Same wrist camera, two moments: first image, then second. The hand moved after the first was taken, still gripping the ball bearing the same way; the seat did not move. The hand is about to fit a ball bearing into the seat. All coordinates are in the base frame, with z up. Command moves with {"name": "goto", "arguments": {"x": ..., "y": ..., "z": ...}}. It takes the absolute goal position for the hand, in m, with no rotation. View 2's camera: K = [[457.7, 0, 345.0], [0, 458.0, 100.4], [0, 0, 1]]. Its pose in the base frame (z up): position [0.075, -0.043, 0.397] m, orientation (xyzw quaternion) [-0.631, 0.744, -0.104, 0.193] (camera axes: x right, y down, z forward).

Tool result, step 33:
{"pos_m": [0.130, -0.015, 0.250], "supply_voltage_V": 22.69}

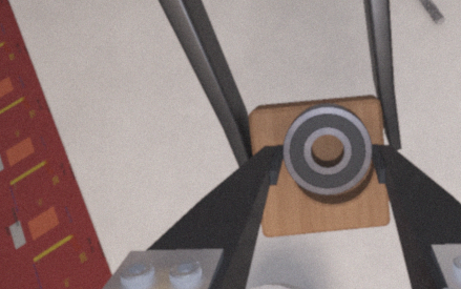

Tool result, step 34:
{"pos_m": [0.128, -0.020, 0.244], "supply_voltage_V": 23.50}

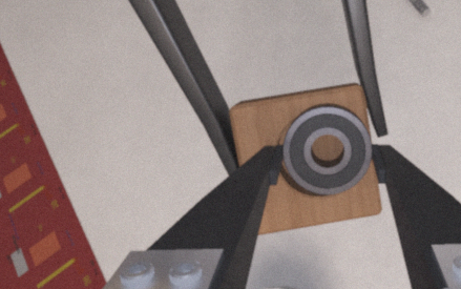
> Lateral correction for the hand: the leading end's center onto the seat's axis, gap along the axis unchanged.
{"name": "goto", "arguments": {"x": 0.125, "y": -0.016, "z": 0.243}}
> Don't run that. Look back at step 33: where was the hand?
[0.130, -0.015, 0.250]
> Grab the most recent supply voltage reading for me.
23.50 V
